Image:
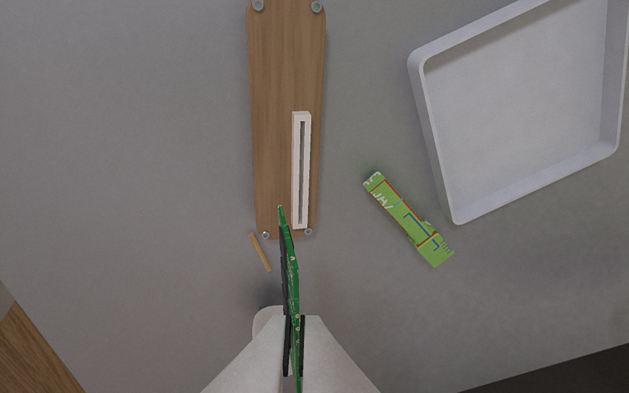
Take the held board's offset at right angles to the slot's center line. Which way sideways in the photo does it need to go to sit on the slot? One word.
right
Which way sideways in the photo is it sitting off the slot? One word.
left
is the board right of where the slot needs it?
no
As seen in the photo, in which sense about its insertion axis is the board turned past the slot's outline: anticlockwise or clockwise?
anticlockwise
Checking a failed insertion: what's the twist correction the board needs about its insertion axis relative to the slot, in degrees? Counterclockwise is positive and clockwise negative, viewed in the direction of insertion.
-2°
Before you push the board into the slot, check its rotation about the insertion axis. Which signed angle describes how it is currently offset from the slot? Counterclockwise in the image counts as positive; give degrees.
+2°
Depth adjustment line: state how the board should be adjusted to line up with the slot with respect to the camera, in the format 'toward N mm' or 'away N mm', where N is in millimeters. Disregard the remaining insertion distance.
toward 4.2 mm
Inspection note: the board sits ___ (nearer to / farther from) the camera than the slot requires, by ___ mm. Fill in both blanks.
Farther from, 4.2 mm
